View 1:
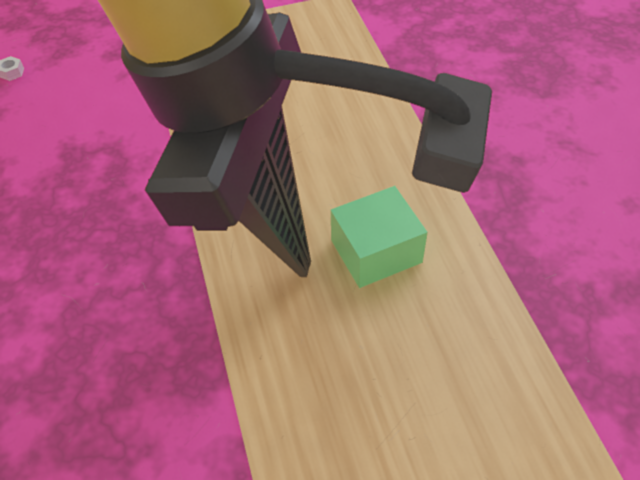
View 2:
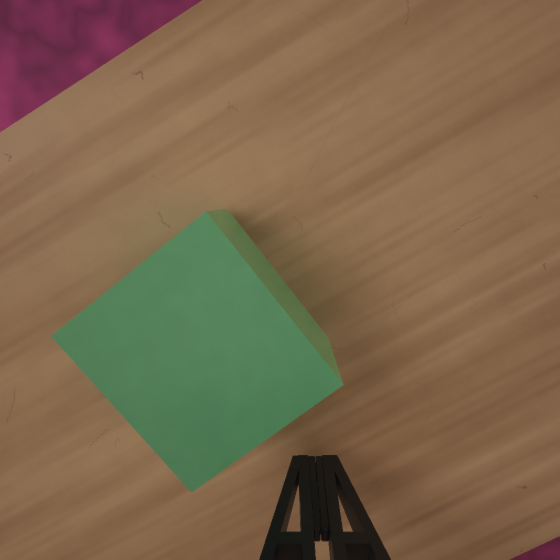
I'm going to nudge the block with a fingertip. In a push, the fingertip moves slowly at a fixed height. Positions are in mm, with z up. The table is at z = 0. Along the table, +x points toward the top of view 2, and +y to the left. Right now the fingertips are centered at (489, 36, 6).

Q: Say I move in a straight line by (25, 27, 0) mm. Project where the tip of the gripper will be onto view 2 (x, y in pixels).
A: (228, 387)

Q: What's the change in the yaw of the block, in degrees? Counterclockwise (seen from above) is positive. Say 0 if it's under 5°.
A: -16
